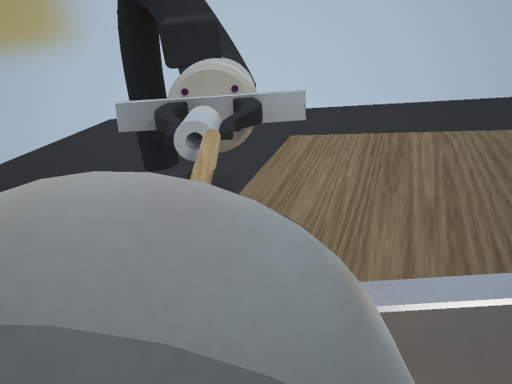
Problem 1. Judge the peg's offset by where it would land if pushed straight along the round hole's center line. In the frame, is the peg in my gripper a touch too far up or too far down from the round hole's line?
up
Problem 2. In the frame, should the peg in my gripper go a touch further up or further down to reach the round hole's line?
down
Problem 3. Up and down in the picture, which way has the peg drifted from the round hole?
Up
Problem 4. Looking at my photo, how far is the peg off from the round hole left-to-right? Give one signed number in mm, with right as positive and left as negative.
+8 mm
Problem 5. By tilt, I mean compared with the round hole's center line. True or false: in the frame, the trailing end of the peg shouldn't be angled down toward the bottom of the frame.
True
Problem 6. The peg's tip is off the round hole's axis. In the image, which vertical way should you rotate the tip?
Down
